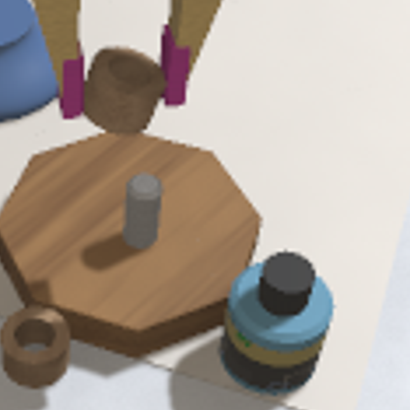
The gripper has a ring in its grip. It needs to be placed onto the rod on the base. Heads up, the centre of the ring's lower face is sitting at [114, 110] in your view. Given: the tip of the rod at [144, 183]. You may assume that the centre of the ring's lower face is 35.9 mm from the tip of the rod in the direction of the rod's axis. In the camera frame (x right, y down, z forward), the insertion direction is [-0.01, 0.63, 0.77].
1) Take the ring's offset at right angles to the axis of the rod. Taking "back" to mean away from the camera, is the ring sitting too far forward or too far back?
too far forward

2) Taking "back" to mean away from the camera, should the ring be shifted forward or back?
back

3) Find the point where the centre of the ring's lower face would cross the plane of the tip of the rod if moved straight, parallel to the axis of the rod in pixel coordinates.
[110, 194]

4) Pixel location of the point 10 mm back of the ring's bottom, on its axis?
[125, 83]

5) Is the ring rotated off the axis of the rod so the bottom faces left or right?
left

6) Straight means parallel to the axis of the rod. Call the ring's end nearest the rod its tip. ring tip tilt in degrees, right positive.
-15

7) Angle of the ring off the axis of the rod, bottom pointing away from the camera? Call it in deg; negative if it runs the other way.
-6

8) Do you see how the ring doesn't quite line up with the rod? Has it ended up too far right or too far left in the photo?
It's ended up too far left.

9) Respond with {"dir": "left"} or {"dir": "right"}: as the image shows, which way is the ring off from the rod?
{"dir": "left"}

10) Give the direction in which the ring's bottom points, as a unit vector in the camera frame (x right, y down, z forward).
[-0.28, 0.67, 0.69]
